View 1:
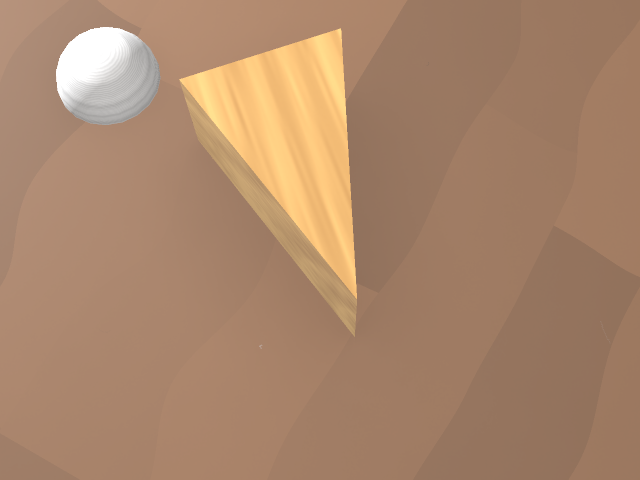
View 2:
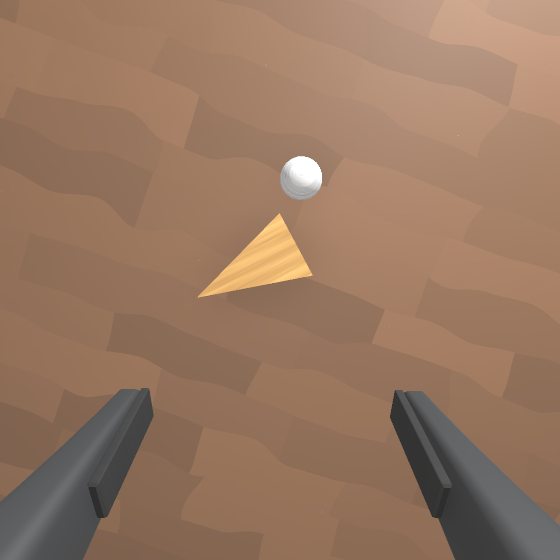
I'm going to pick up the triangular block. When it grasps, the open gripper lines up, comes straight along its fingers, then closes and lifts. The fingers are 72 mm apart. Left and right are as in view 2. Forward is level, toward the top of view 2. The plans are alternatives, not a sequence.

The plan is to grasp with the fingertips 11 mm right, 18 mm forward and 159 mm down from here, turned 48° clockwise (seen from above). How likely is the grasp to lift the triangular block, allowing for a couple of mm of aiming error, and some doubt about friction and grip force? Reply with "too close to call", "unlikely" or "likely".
unlikely

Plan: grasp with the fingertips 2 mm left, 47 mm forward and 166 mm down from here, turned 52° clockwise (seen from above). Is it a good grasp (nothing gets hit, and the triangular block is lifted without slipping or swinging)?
Yes

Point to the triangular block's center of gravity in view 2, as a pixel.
(263, 262)

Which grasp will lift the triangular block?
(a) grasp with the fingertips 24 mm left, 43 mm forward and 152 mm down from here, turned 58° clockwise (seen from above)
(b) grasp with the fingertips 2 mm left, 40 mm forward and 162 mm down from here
(a)

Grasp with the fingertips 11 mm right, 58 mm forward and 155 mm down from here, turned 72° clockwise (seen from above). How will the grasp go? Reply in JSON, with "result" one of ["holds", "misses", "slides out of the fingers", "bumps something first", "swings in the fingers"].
{"result": "holds"}

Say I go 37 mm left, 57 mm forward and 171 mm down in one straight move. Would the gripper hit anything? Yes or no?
Yes

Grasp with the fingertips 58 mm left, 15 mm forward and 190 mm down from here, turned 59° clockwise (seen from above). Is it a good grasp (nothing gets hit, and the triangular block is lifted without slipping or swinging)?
No
